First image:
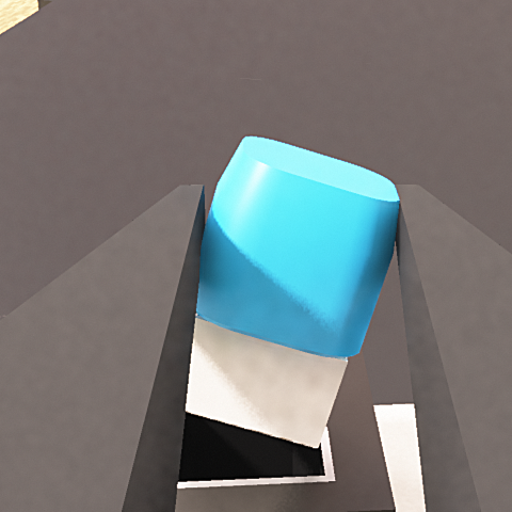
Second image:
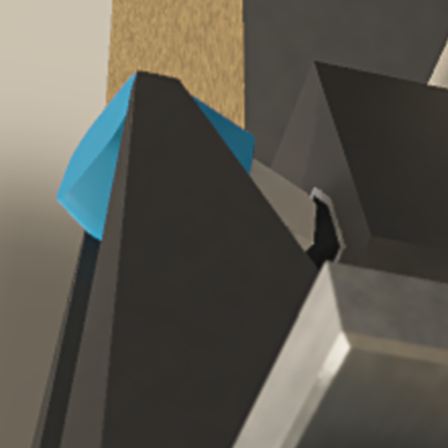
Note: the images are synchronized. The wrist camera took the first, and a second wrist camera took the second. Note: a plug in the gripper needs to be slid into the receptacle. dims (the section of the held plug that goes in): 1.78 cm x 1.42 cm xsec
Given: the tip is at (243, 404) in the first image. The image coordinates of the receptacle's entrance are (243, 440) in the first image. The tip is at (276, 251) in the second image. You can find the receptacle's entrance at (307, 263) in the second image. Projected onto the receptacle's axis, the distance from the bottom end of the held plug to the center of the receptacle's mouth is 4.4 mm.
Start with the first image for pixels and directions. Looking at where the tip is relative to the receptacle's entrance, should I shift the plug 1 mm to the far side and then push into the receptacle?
Not yet. That move goes the wrong way. Swing the plug's back end 18° left and 12° to the near side, pivoting on its tip. Turn it 4° counterclockwise, as seen from its back end. Move the plug 1 mm to the near side. Then push it straight in.
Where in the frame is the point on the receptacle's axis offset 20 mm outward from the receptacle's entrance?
(239, 294)
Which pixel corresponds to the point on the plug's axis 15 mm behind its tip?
(281, 287)
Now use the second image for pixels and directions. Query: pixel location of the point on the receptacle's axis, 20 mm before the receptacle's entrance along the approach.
(168, 238)
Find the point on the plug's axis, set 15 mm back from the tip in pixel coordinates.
(188, 194)
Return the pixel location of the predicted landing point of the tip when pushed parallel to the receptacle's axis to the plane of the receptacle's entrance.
(306, 257)
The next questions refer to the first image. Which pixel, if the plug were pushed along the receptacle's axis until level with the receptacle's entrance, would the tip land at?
(243, 434)
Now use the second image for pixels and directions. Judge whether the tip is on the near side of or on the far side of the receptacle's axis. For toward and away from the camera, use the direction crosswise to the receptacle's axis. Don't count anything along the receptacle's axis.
far side
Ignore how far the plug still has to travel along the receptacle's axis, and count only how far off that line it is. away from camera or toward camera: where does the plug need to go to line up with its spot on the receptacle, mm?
toward camera, 1 mm
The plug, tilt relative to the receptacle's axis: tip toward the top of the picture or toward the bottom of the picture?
down
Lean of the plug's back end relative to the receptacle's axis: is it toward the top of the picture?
yes
